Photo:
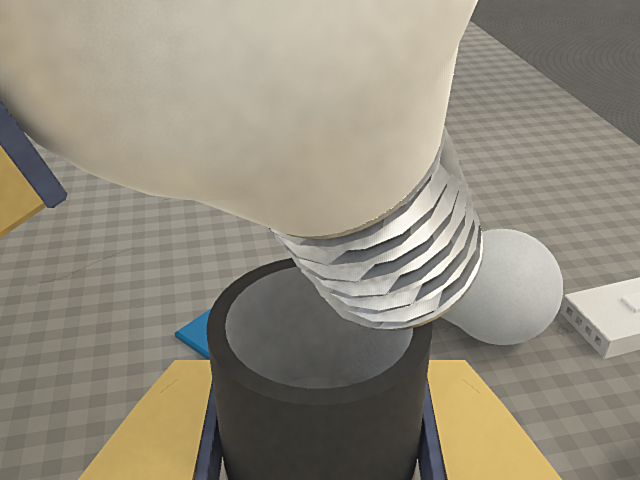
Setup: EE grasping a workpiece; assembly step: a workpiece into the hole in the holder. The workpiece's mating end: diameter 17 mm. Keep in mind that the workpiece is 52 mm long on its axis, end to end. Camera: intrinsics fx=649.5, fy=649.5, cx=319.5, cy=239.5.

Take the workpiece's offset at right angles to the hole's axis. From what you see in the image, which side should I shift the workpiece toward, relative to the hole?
The left
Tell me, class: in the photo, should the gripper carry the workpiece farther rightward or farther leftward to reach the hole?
It should carry it farther leftward.
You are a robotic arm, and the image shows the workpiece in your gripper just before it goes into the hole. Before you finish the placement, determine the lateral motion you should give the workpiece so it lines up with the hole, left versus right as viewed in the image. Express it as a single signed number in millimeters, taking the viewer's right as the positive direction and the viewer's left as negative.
-7.7 mm
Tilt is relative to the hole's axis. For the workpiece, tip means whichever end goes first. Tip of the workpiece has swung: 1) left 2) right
2
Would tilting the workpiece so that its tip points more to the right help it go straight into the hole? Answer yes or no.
no
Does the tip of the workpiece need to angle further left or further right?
Further left
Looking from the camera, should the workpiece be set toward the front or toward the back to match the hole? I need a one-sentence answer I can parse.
It should be set toward the front.
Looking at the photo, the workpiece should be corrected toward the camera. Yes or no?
Yes
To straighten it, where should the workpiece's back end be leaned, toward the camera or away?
It should be leaned away from the camera.
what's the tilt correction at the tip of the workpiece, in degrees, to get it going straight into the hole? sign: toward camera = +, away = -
+22.2°
